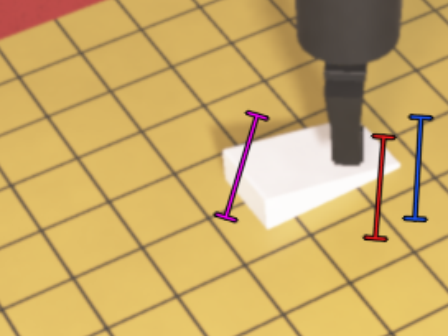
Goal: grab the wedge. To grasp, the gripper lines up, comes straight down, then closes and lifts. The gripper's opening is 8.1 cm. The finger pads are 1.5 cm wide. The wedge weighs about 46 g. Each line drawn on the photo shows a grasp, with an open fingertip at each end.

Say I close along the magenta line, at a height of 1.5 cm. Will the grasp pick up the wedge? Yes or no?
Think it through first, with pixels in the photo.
Open fingertips: (225, 217) and (257, 115)
Way in: clear.
The fingers overlap it by 0.8 cm from their tips.
They meet a corner or a slope.
That's too steep for friction to hold.
Answer: No
